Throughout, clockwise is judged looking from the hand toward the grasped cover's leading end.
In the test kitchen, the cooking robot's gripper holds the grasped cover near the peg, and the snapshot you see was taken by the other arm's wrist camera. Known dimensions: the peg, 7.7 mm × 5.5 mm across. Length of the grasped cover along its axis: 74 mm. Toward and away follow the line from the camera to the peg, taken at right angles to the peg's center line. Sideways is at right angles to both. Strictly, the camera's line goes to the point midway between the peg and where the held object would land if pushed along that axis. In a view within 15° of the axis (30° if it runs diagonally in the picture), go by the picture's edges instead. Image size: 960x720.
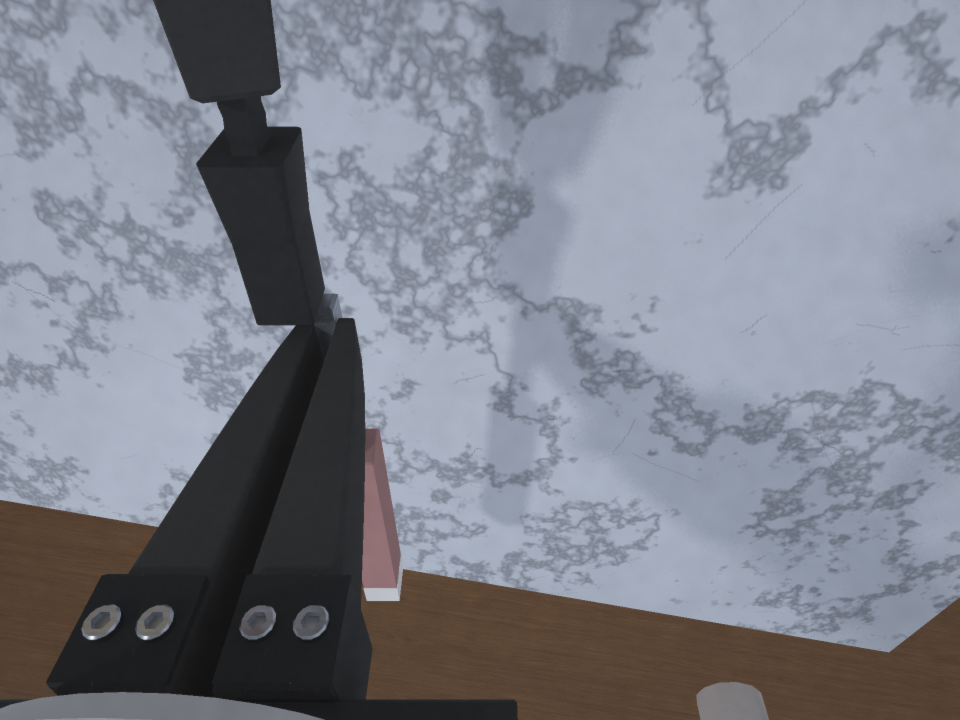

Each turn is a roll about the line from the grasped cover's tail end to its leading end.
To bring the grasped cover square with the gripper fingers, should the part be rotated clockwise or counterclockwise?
counterclockwise

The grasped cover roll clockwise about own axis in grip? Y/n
yes
